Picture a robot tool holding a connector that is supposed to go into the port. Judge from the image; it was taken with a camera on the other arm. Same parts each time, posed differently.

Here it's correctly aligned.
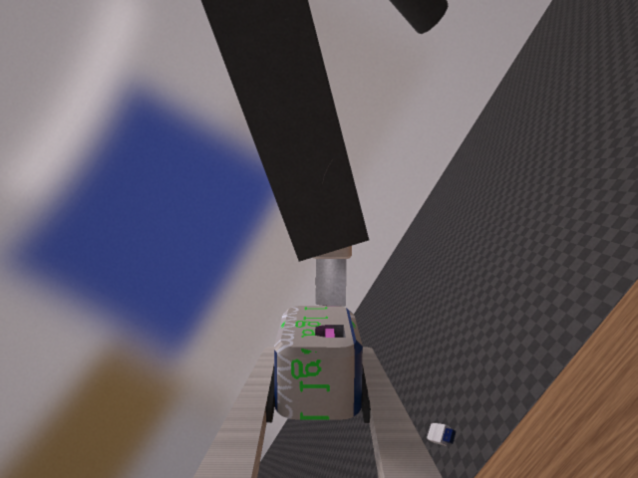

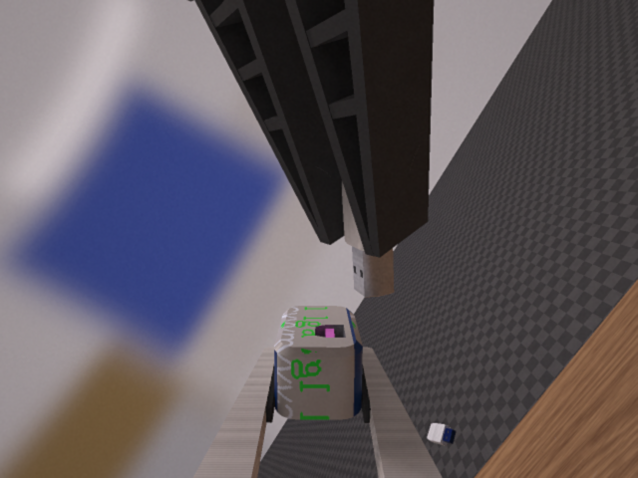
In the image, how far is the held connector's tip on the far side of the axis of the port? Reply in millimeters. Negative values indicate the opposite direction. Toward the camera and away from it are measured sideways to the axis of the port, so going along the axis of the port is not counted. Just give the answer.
-0.9

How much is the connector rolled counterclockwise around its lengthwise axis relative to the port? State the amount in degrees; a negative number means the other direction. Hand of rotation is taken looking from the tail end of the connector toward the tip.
20.2

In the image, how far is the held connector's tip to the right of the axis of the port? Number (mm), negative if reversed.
10.5

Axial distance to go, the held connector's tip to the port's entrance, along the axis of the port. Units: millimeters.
11.2 mm
